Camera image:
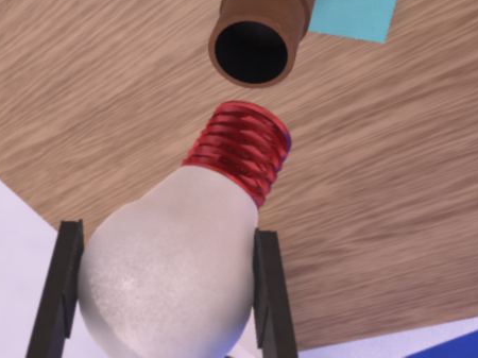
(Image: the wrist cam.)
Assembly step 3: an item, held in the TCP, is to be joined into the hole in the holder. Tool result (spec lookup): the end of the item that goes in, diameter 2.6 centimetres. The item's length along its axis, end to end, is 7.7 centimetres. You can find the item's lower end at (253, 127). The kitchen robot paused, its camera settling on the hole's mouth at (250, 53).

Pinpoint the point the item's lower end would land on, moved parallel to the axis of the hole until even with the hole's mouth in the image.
(275, 55)
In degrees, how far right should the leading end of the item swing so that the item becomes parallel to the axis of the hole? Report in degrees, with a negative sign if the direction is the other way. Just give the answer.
-10
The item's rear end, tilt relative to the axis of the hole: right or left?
left
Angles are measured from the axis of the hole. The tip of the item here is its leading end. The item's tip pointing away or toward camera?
toward
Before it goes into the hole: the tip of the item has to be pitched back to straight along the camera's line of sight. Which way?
Away from the lens
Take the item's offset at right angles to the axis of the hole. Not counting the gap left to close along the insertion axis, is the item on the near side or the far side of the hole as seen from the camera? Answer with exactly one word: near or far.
near
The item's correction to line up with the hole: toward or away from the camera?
Away
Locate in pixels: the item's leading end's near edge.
(259, 105)
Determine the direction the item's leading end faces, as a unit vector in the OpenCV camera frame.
[0.49, -0.71, 0.51]
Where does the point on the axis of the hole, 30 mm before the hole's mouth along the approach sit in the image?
(232, 103)
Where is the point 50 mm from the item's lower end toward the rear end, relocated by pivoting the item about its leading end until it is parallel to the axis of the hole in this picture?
(214, 258)
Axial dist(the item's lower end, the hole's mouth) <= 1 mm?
no
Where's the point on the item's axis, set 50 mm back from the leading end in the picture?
(173, 268)
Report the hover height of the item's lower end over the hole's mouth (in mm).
41 mm
